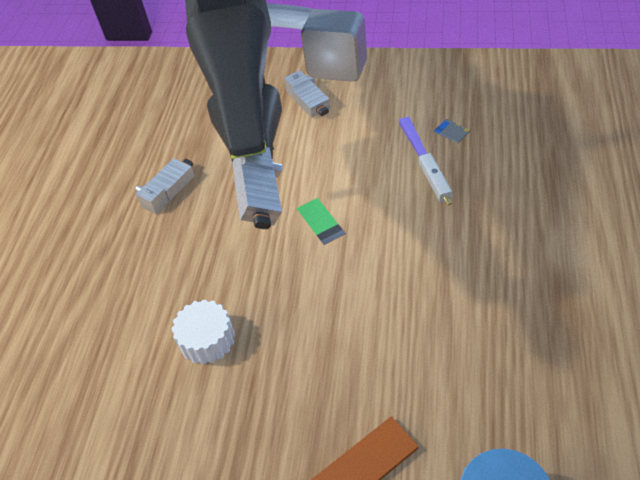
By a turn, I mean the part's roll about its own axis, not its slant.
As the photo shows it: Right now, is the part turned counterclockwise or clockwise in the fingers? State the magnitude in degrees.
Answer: Clockwise, 31°
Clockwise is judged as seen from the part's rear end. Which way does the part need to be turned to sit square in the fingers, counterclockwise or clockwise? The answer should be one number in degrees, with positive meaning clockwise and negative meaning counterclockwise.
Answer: 31
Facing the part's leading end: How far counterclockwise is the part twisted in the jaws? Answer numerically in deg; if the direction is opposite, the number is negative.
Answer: -31
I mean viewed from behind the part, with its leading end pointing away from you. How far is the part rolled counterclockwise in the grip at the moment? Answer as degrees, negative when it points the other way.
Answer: 31
